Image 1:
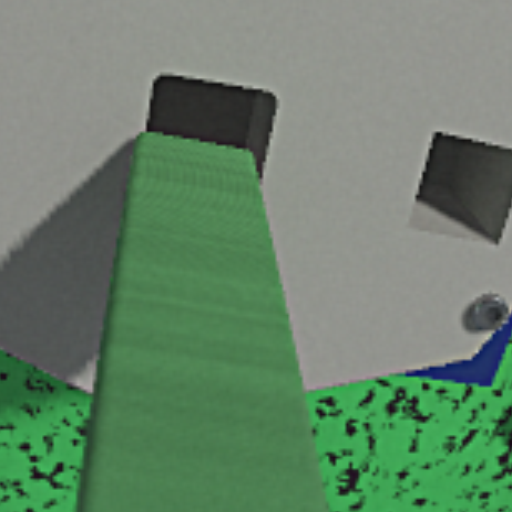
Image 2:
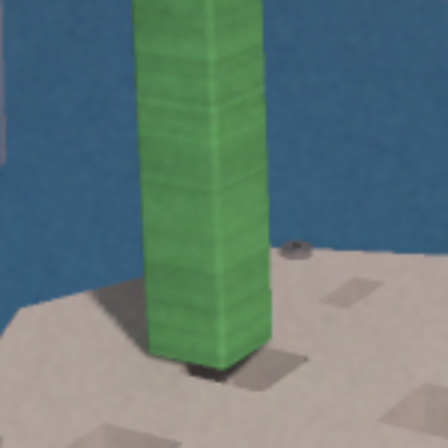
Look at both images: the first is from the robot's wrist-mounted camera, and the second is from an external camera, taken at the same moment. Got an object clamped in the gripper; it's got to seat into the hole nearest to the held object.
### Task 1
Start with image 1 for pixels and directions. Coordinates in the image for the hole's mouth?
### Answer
(206, 141)
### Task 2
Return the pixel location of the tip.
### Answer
(184, 195)
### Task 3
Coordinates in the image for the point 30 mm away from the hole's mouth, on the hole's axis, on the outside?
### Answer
(212, 213)
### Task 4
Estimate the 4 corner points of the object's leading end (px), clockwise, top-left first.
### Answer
(137, 129), (255, 152), (229, 256), (117, 236)
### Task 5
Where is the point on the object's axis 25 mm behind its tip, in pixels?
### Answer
(185, 270)
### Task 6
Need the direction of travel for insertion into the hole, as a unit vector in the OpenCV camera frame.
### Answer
[-0.01, -0.49, 0.87]
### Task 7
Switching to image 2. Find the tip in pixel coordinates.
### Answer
(210, 344)
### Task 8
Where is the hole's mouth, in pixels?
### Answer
(244, 364)
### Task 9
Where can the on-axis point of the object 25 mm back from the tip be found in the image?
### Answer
(205, 219)
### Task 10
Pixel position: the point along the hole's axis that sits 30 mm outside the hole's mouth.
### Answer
(244, 212)
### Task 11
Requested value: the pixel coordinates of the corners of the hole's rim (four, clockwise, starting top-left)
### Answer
(174, 372), (227, 338), (312, 357), (261, 393)
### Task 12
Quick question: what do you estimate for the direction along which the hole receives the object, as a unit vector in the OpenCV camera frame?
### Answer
[-0.01, 0.97, 0.25]
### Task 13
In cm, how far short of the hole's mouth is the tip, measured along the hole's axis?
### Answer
0.16 cm
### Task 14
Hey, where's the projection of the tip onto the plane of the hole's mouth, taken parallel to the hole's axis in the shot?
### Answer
(210, 352)
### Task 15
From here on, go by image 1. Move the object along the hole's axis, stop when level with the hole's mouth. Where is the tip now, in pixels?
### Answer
(184, 191)
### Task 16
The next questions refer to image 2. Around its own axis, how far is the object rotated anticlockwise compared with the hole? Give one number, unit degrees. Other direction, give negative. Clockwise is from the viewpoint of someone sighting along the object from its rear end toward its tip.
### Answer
-2
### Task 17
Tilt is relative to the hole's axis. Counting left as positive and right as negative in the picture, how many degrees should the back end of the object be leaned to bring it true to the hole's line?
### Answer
-2°
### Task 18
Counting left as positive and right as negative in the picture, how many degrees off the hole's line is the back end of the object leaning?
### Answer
2°
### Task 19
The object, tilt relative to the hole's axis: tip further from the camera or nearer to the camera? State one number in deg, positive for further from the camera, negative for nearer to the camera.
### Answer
-1
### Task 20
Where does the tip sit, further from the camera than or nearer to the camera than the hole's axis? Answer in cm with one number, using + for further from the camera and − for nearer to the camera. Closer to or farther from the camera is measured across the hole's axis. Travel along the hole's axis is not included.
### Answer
0.60
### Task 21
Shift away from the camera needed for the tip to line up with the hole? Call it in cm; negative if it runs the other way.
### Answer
-0.60
